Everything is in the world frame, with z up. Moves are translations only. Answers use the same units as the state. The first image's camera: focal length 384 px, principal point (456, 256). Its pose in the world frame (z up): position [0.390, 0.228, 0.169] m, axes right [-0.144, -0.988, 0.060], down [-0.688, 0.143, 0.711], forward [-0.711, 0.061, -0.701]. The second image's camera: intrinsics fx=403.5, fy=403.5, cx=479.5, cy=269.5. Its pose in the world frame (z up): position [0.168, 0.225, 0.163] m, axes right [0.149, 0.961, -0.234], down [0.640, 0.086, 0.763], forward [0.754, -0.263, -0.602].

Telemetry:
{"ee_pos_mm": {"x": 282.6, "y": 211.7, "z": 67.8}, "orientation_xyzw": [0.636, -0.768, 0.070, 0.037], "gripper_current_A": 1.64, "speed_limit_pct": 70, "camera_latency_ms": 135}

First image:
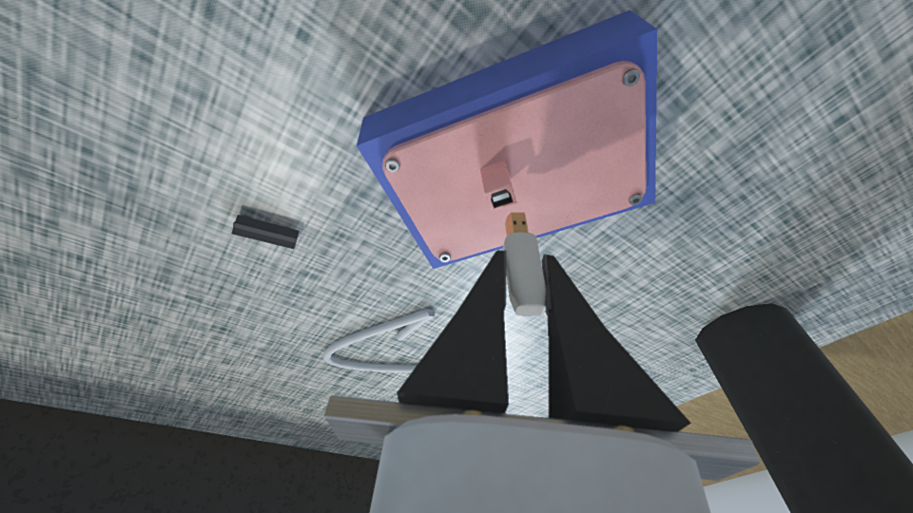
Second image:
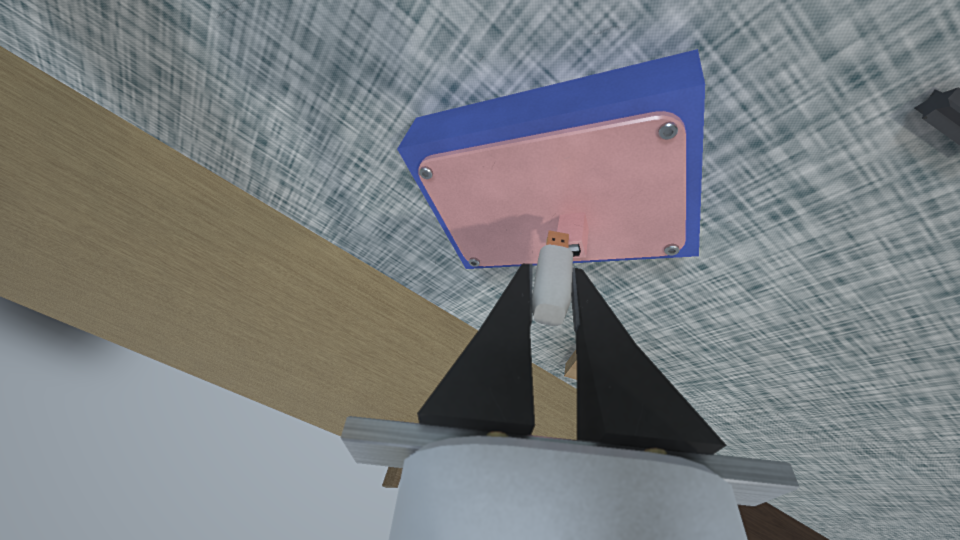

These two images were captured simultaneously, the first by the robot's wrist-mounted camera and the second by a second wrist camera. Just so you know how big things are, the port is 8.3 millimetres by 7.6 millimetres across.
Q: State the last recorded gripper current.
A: 1.64 A

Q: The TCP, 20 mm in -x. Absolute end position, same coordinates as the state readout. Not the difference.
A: {"x": 262.6, "y": 211.7, "z": 67.8}
